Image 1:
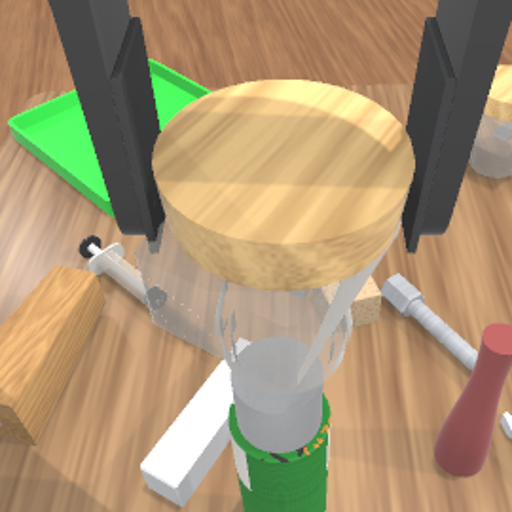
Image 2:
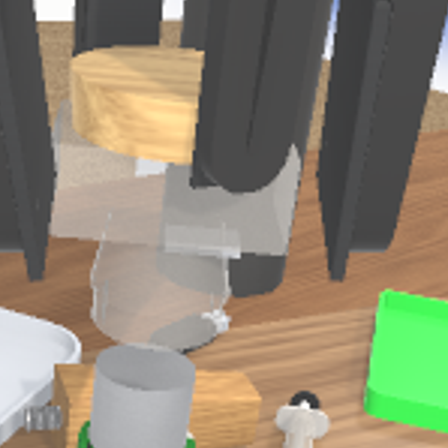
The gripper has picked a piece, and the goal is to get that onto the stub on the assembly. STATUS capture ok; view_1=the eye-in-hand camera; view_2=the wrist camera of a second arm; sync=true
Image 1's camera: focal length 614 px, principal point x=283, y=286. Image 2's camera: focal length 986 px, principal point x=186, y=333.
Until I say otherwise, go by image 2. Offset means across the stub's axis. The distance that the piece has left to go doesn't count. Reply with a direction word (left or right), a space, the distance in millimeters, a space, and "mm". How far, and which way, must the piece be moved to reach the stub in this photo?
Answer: left 1 mm
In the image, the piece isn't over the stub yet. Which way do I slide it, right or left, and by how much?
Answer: Left, 1 mm
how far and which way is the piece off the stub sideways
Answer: 1 mm right
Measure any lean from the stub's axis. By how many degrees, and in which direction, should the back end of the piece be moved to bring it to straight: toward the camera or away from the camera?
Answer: 2.6°, away from the camera
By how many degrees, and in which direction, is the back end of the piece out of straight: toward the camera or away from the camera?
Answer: 2.6°, toward the camera
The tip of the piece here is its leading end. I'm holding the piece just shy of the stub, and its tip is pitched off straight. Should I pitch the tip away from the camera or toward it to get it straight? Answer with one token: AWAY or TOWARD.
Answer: TOWARD
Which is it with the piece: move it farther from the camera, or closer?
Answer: Move it farther from the camera, 2 mm.
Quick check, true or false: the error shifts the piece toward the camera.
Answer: True
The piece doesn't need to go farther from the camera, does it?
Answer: Yes, it does.
